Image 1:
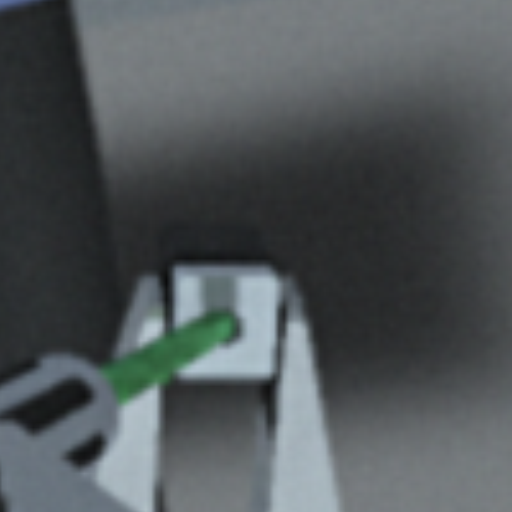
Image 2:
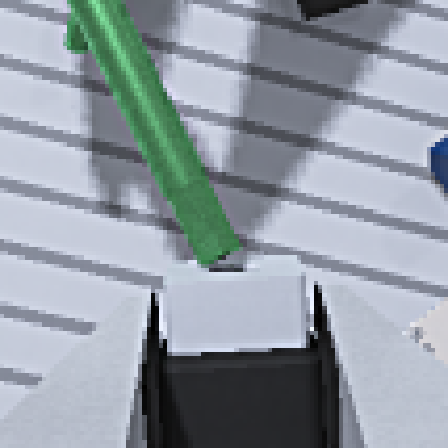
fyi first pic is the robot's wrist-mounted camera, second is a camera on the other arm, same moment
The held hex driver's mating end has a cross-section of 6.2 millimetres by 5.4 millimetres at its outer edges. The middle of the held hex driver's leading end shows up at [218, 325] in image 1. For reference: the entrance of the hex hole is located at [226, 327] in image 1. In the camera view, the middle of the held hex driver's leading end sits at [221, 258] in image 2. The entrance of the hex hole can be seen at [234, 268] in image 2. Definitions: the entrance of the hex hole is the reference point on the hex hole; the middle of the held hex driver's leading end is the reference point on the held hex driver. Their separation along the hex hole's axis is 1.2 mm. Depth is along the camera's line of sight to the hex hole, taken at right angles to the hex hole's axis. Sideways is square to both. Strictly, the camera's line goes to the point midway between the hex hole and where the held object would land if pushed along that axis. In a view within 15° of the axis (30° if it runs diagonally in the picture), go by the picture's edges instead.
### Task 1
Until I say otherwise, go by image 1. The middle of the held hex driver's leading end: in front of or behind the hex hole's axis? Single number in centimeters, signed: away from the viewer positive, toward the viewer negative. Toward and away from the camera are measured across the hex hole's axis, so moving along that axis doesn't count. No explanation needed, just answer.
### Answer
-0.12
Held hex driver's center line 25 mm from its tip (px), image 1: [170, 353]
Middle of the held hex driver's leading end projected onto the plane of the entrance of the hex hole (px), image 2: [221, 268]
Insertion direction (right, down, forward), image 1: [0.10, -0.30, 0.95]
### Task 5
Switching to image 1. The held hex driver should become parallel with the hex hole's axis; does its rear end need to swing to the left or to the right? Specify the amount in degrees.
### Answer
19 degrees right
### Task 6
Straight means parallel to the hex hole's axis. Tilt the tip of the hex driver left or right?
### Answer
Left
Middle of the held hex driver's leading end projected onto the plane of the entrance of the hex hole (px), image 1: [217, 323]
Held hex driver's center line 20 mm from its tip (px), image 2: [149, 112]
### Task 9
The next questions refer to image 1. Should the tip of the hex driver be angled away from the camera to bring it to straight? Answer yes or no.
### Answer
no
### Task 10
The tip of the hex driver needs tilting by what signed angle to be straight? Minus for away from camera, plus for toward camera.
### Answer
+14°
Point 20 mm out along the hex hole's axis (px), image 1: [240, 362]
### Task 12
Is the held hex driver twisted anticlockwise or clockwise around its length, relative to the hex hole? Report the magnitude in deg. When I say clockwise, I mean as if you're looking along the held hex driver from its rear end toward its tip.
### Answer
Can't tell exactly from this view: somewhere between 11 degrees clockwise and 24 degrees anticlockwise. A closer look or another angle would help.
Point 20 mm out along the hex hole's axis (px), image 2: [225, 105]
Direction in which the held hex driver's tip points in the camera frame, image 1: [0.48, -0.19, 0.86]
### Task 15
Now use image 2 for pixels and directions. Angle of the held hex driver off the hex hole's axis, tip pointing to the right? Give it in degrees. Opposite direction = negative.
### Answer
23
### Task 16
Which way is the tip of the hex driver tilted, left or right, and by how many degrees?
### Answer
Right, 23 degrees
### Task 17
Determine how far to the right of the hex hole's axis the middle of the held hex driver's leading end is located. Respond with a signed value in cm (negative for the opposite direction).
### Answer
-0.16
